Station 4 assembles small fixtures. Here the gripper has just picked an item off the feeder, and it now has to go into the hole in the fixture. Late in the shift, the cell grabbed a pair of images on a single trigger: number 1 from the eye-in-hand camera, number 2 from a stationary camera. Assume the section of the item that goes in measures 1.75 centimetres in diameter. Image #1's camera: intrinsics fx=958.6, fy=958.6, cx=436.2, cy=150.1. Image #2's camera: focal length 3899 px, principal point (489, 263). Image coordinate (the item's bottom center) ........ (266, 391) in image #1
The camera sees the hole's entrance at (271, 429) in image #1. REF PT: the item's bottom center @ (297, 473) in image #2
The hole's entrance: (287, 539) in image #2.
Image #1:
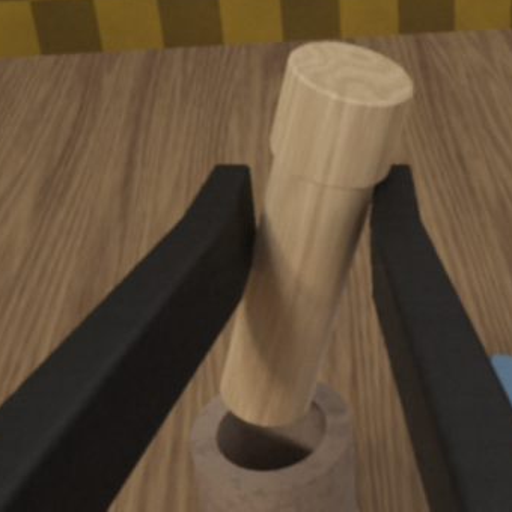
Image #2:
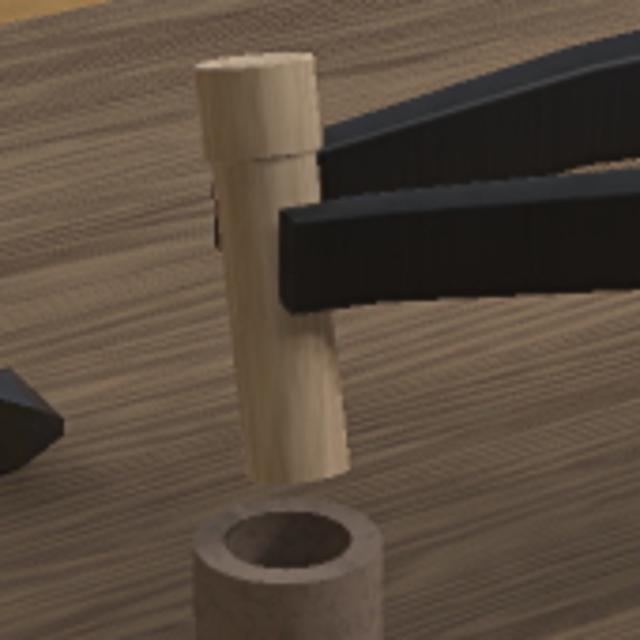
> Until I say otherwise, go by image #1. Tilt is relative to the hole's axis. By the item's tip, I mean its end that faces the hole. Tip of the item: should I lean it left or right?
Right.
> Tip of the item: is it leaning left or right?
Left.
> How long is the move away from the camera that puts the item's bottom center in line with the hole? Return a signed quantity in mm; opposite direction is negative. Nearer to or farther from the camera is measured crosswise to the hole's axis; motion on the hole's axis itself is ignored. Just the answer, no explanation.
2.1
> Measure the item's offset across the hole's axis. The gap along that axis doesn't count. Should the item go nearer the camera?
No
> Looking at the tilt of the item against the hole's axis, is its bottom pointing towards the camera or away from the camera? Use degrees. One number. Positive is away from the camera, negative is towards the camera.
5
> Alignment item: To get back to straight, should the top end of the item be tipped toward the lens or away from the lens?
The top end should be tipped 5° away from the lens.
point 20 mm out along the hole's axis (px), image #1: (262, 351)
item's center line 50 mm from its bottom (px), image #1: (324, 176)
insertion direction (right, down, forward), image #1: [0.00, 0.88, 0.48]
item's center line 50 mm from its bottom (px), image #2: (266, 180)
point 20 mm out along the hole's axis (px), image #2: (286, 433)
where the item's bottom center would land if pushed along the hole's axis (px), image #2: (298, 536)
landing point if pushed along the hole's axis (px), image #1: (271, 437)
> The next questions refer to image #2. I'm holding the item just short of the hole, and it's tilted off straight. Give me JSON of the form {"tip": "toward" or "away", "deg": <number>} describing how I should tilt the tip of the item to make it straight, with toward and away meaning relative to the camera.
{"tip": "away", "deg": 15}
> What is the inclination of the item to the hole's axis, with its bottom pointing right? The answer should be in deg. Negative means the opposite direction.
6
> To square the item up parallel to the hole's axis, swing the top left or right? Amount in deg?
right, 6°
